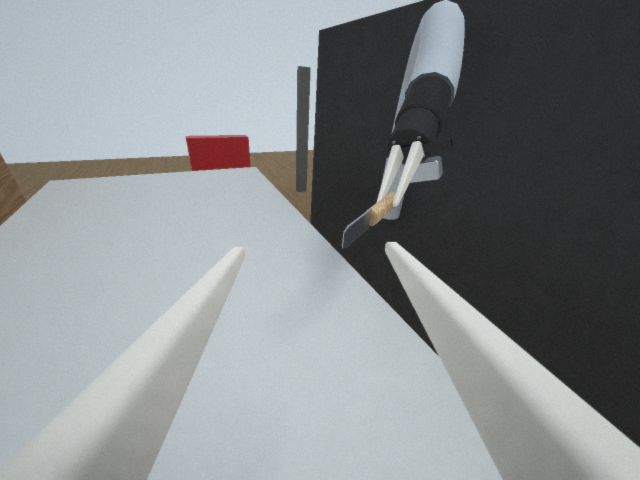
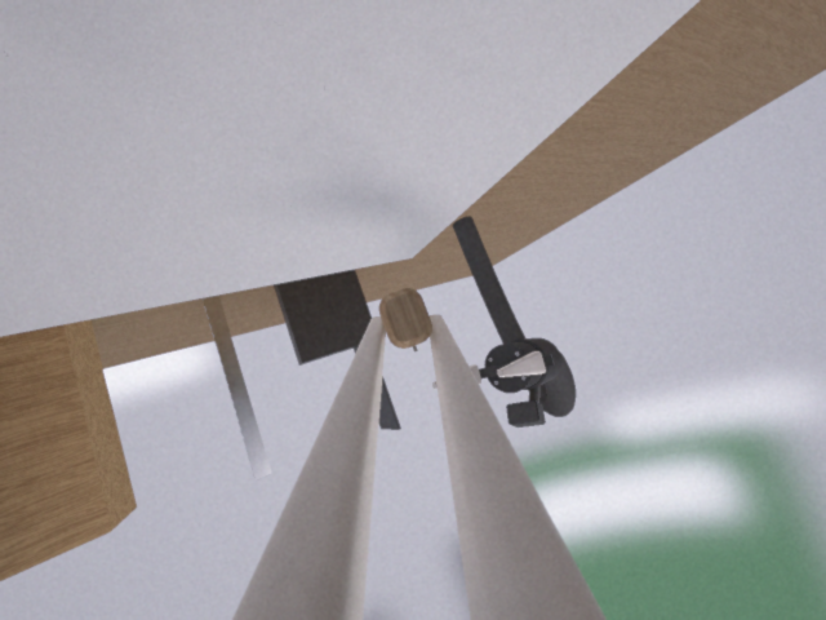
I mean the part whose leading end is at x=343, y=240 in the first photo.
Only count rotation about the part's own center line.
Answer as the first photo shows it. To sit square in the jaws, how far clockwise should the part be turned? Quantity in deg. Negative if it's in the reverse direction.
-18

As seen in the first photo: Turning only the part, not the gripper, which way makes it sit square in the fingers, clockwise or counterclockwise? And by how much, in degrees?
counterclockwise, 18°

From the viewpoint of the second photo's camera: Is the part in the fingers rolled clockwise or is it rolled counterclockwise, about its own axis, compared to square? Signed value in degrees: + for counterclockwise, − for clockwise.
+18

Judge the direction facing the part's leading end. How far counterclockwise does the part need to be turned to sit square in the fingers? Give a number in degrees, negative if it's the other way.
+18
